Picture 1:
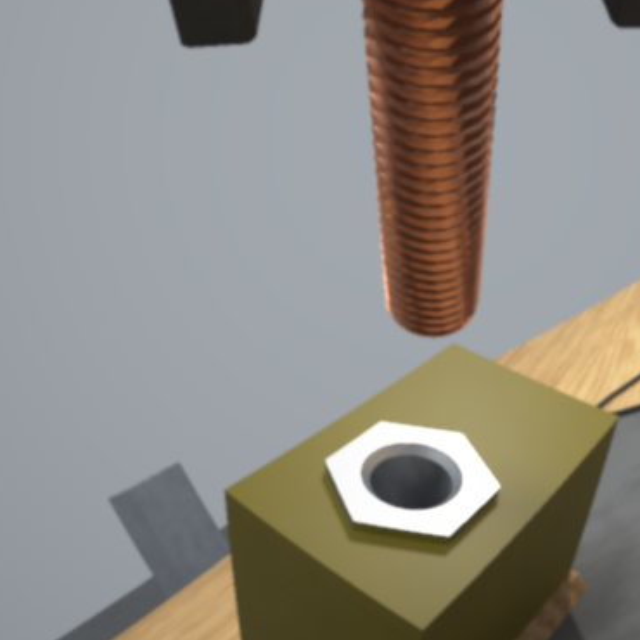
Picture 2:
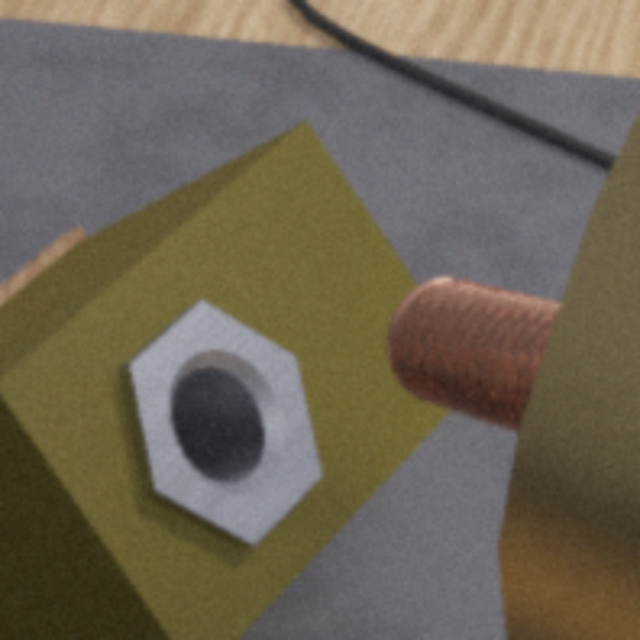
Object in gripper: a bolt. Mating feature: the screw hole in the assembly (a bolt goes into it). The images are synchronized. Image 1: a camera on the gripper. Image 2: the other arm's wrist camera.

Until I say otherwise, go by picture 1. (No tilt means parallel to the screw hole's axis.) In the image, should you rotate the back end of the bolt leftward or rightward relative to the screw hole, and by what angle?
Rightward, 3.4°
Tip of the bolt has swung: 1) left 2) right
2
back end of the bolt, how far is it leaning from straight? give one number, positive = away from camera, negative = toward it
-28.7°
